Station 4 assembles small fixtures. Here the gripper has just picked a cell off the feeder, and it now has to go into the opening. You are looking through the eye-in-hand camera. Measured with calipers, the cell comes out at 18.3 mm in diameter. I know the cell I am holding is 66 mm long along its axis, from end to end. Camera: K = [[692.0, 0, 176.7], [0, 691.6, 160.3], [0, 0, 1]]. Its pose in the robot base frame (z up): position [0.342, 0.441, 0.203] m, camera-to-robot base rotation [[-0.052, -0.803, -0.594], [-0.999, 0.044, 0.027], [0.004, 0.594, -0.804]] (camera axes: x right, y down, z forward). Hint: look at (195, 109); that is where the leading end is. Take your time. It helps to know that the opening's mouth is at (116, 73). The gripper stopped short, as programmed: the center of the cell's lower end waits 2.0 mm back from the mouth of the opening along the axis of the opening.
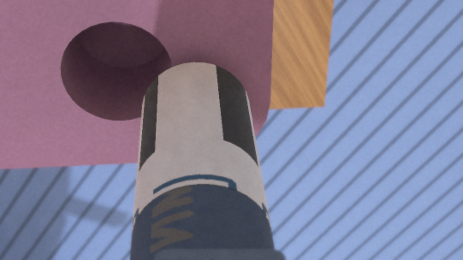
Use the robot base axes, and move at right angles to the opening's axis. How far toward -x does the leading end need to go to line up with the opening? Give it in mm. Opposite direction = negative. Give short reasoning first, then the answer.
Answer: Move to the right ≈ -13.5 mm, along [-0.10, -0.99, 0.00]
Move further from the camera ≈ -5.2 mm, along [-0.99, 0.10, 0.00]
x: -13.5 × -0.1 + -5.2 × -0.99 = 6.5 mm
Answer: -6.5
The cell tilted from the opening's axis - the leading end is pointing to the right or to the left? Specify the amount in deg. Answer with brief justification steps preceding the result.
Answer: Leading end at (195, 109)
30 mm back along its center line: (200, 221)
If it were straight, that would be at (201, 227)
The difference has a component of 1.1 px to the left
At about 7.37 px/mm, that's 1.1 / 7.37 = 0.1 mm
Its tail end leans asin(0.1 / 30) = 0° that way
Answer: 0°
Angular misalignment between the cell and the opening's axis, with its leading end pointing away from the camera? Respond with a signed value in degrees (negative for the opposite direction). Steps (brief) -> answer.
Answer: Leading end at (195, 109)
30 mm back along its center line: (200, 221)
If it were straight, that would be at (201, 227)
The difference has a component of 5.8 px nearer to the camera
At about 5.55 px/mm, that's 5.8 / 5.55 = 1.0 mm
Its tail end leans asin(1.0 / 30) = 2° that way, so its leading end points further from the camera
Answer: 2
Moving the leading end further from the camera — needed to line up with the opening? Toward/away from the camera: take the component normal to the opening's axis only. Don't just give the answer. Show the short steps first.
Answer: Leading end at (195, 109), opening at (116, 73)
Gap along the axis ≈ 2.0 mm
Pushed straight in, it lands at (195, 103)
Its miss has a component of 26.5 px further from the camera
Scale that way ≈ 5.08 px/mm
Offset = 26.5 / 5.08 = 5.2 mm
Answer: no
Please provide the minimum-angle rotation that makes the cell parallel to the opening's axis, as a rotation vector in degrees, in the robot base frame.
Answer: [0, -2, 0]
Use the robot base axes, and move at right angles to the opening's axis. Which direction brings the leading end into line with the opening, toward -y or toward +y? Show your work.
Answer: Move to the right ≈ -13.5 mm, along [-0.10, -0.99, 0.00]
Move further from the camera ≈ -5.2 mm, along [-0.99, 0.10, 0.00]
y: -13.5 × -0.99 + -5.2 × 0.1 = 12.8 mm
Answer: +y
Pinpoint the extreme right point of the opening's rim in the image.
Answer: (172, 76)
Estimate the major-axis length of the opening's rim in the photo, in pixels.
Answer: 113
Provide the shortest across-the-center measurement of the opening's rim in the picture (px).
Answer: 98
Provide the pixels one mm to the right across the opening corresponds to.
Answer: 6.0
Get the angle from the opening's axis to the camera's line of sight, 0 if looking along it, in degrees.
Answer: 30
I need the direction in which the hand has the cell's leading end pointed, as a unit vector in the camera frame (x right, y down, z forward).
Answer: [0.00, -0.57, 0.82]
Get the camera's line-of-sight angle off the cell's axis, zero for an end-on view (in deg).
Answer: 30
